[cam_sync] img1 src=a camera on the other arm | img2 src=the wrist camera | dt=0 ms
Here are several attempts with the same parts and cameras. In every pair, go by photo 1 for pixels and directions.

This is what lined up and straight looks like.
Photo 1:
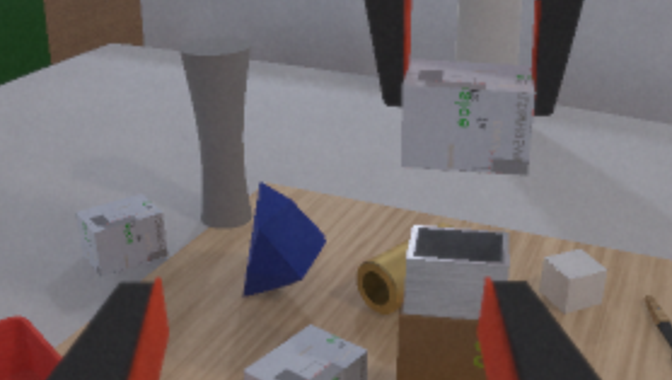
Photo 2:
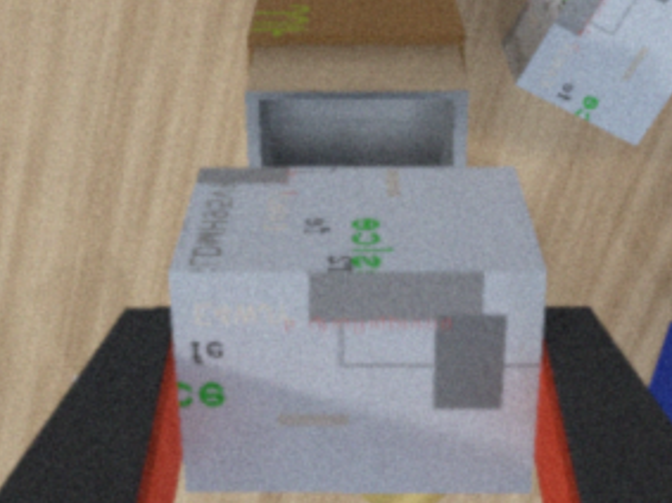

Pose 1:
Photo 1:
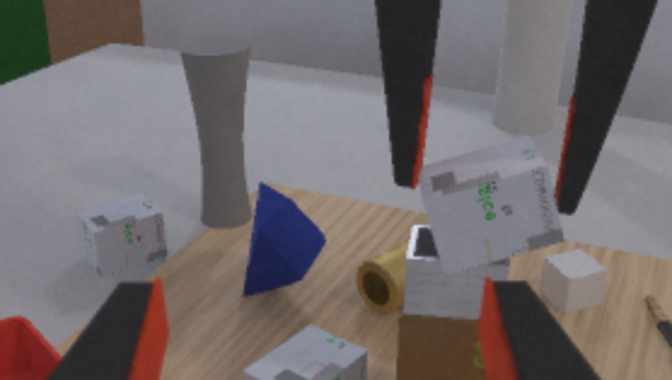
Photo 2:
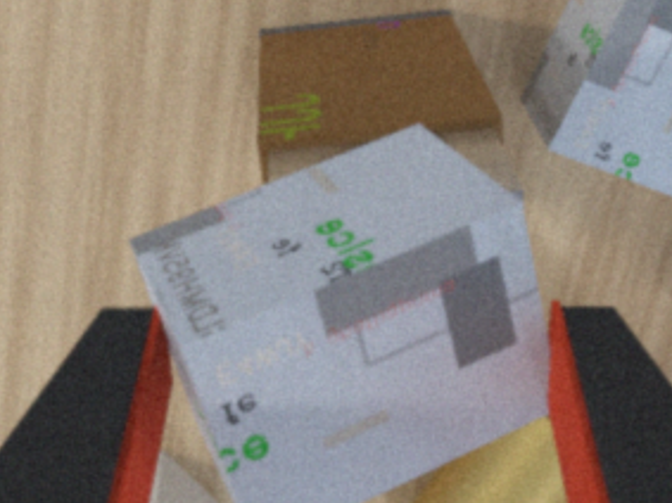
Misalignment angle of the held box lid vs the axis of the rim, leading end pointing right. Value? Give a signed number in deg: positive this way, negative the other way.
18

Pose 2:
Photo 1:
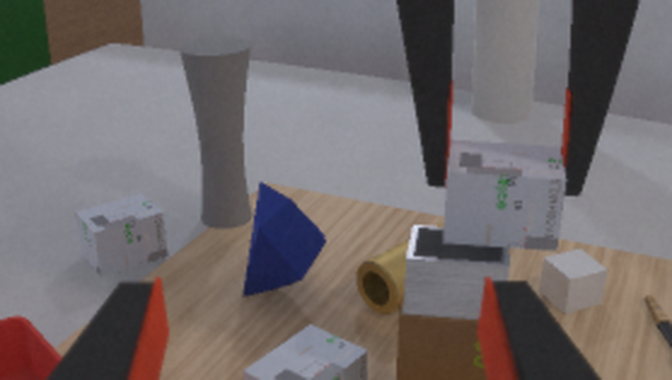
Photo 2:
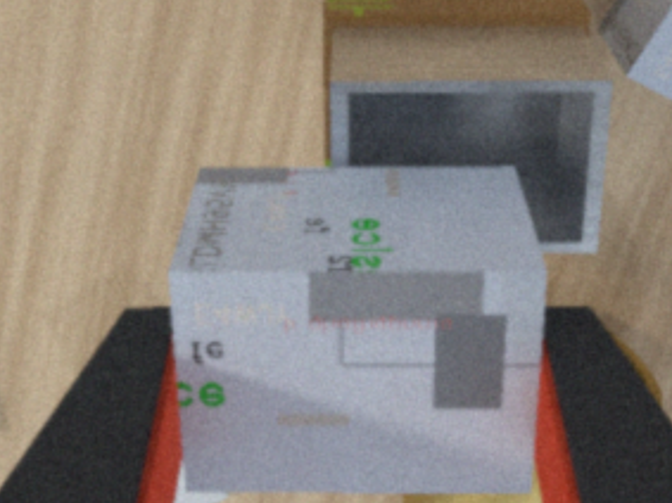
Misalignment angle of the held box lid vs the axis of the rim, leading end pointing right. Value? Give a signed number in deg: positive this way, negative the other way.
0
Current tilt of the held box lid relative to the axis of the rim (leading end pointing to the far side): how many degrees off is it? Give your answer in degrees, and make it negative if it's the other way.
0
